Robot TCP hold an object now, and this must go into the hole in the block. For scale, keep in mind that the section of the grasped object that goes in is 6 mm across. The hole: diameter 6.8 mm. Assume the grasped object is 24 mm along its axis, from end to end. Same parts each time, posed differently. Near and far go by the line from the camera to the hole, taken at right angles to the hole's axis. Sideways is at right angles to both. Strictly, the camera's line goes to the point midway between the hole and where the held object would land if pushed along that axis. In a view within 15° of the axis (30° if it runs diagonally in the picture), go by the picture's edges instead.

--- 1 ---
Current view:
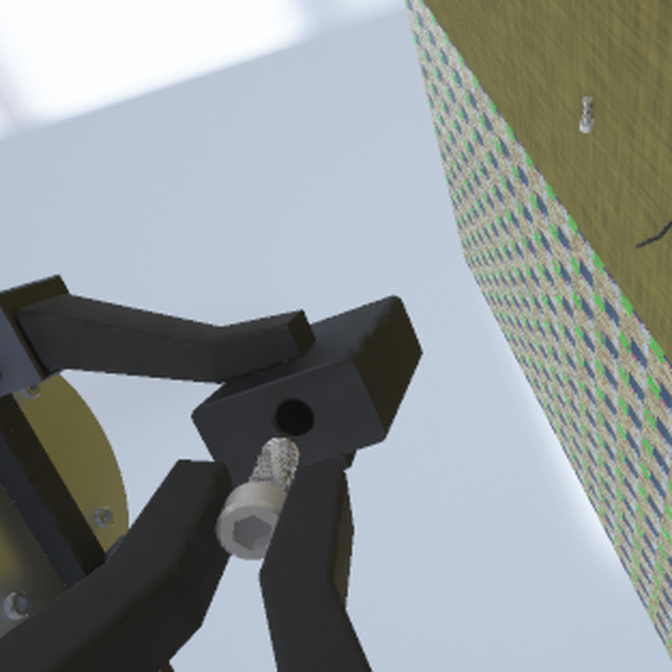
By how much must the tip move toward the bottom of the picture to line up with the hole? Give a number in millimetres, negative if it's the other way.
-1.6

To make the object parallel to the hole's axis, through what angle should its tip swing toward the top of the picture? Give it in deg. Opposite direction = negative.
-1

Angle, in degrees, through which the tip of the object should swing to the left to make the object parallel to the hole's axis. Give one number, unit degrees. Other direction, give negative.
-9

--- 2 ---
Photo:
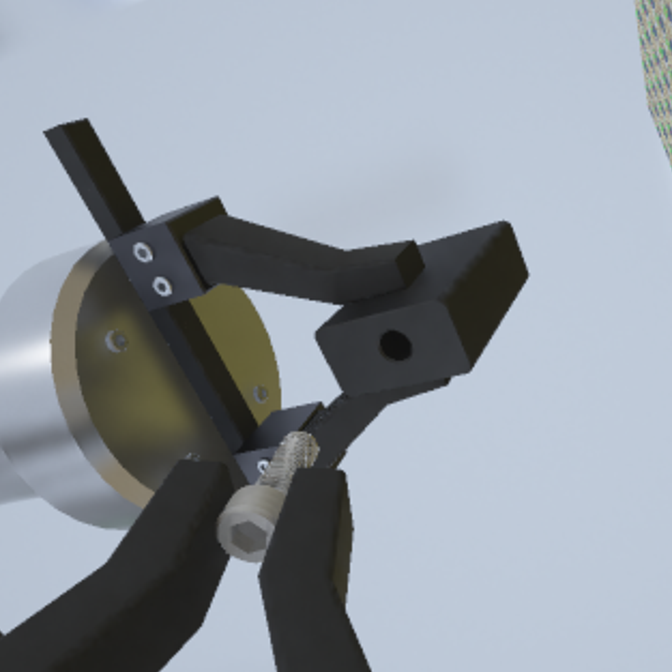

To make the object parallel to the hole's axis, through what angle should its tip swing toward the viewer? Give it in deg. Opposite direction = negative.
14

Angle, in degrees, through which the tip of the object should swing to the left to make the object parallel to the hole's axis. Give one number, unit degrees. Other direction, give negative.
-6

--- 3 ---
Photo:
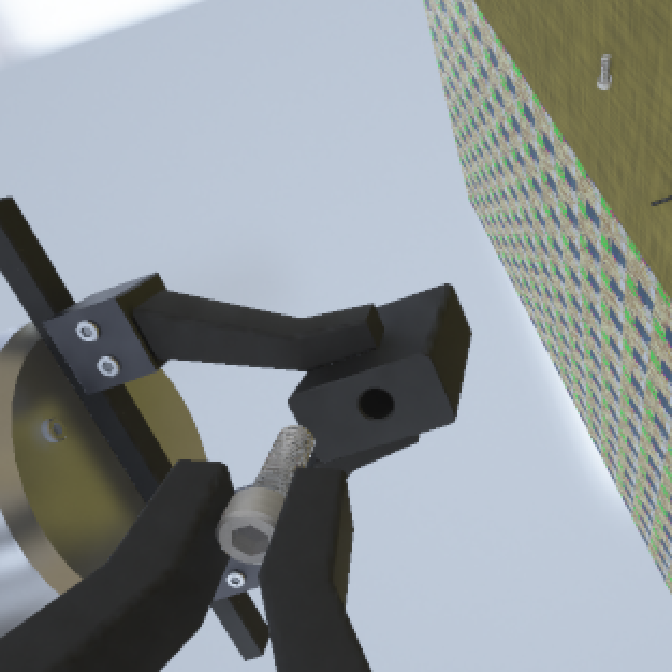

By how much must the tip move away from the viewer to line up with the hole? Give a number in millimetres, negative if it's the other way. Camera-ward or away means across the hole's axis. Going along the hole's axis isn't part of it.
4.1

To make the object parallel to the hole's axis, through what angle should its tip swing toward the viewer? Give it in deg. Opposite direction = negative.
-3

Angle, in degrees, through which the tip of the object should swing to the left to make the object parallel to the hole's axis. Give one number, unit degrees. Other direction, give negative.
-4

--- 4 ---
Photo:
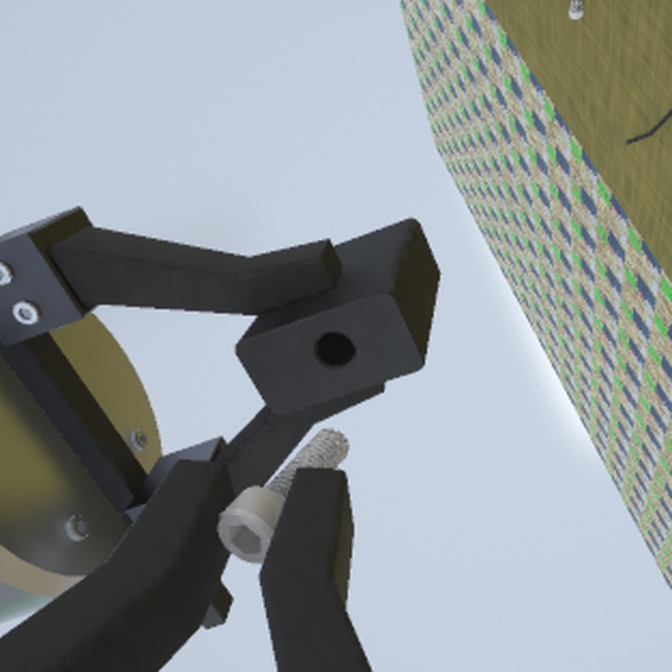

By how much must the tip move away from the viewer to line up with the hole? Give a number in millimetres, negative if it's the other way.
-4.1

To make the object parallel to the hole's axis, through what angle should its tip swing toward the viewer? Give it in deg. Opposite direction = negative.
-8

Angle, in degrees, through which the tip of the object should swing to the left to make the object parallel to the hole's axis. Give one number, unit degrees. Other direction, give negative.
16
